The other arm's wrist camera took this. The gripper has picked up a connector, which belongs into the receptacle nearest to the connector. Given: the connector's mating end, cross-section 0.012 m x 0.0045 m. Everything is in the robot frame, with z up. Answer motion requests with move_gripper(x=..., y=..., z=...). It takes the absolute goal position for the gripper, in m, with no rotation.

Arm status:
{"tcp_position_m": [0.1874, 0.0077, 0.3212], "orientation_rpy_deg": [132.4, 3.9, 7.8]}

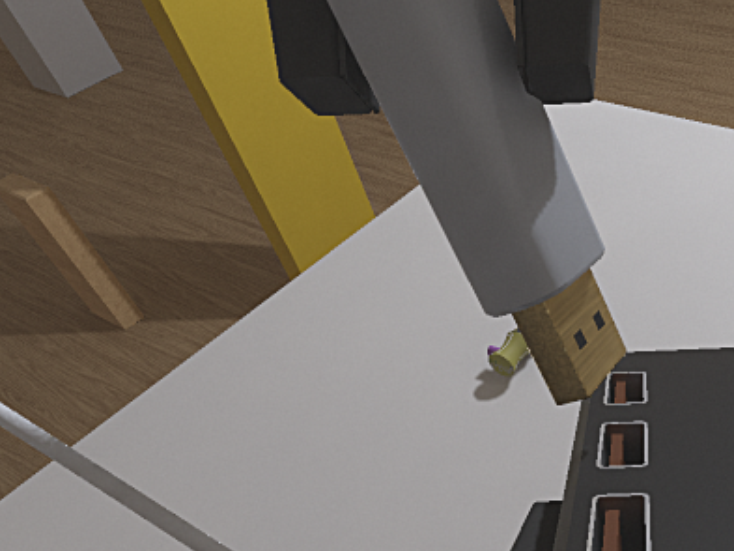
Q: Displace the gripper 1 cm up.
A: move_gripper(x=0.1874, y=0.0077, z=0.3312)

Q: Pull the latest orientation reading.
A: [132.4, 3.9, 7.8]
